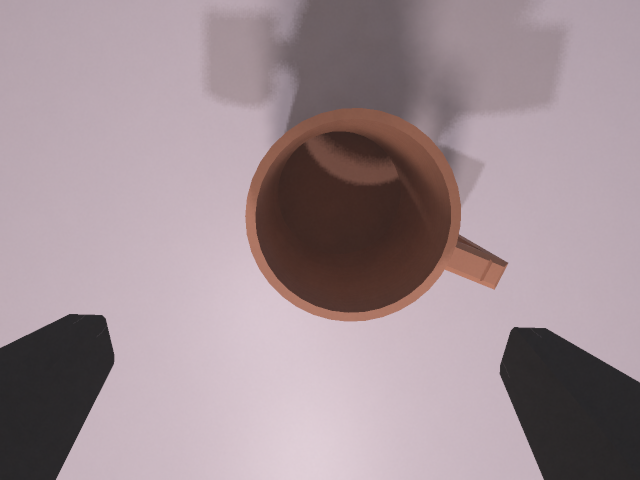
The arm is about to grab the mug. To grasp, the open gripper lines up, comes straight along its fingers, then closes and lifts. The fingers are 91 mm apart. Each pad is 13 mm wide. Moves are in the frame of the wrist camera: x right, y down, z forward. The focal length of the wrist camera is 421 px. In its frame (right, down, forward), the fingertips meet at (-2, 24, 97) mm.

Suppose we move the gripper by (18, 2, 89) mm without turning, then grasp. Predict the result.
A finger catches its edge, and pushes it aside.

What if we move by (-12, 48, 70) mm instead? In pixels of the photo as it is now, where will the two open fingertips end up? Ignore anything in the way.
(168, 419) and (398, 425)

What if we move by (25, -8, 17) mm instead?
(236, 294) and (569, 304)

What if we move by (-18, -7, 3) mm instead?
(37, 304) and (422, 315)

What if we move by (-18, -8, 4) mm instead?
(45, 300) and (424, 312)

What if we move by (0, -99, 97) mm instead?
(215, 73) and (412, 81)

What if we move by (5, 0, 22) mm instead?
(166, 319) and (487, 328)
